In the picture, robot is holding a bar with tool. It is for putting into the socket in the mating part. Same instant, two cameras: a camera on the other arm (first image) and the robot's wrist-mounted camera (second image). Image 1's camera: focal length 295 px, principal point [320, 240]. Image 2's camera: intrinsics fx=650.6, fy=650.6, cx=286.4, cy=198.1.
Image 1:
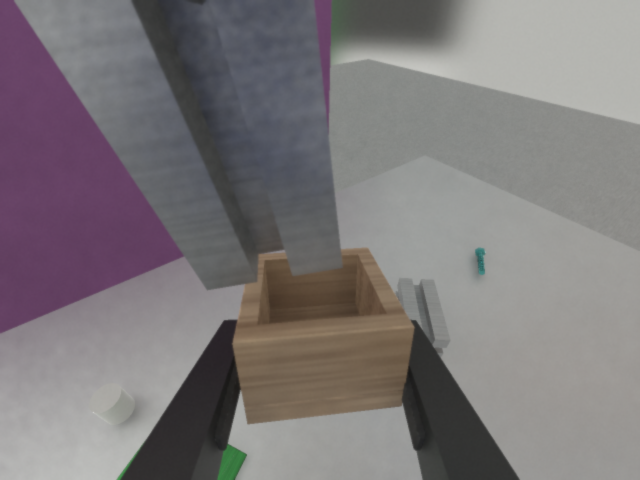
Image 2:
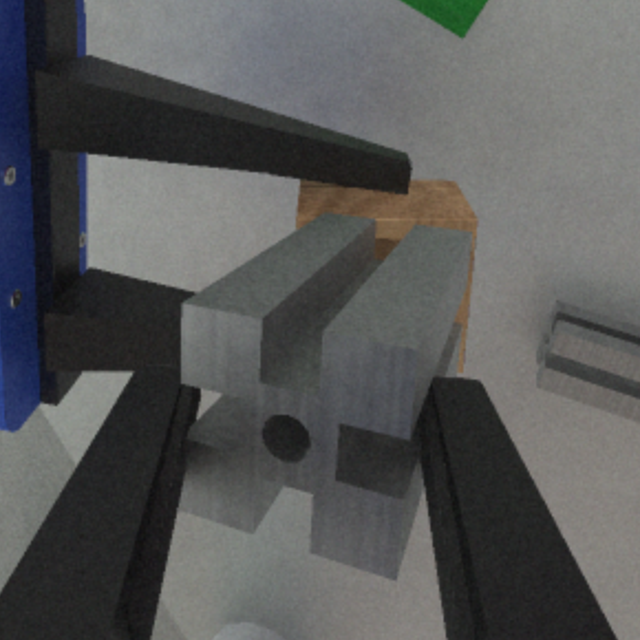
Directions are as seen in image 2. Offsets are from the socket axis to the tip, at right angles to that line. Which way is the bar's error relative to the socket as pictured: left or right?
Right
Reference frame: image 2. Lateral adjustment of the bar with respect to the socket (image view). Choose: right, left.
Left
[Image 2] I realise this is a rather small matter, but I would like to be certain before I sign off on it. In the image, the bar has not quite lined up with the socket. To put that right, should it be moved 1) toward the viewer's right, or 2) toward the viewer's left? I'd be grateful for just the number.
2
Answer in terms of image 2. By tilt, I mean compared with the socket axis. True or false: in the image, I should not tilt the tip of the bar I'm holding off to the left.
False
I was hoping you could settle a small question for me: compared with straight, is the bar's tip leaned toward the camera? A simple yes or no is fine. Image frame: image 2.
No
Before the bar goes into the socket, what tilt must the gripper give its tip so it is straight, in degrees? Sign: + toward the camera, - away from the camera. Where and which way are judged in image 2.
+12.6°
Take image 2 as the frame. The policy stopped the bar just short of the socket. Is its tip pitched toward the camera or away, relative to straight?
Its tip is pitched away from the camera.
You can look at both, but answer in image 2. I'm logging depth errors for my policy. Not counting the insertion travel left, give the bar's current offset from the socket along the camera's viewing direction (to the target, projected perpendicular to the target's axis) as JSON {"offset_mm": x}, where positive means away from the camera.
{"offset_mm": -10.3}
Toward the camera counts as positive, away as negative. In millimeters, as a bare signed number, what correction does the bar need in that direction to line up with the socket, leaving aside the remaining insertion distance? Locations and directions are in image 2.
-10.3
